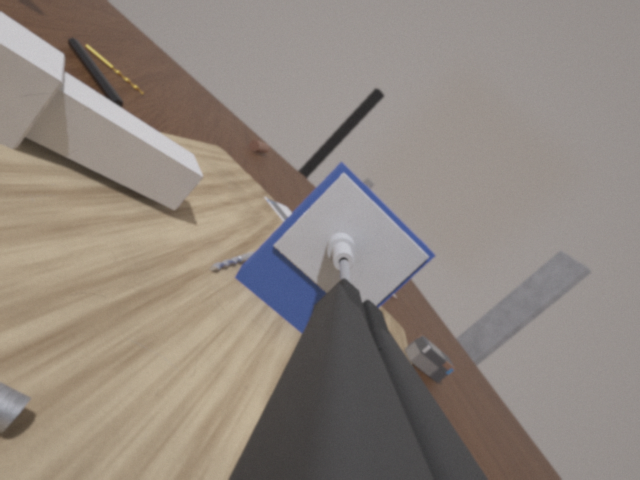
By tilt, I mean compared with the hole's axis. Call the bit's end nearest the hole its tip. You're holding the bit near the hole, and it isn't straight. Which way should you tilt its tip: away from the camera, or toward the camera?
away
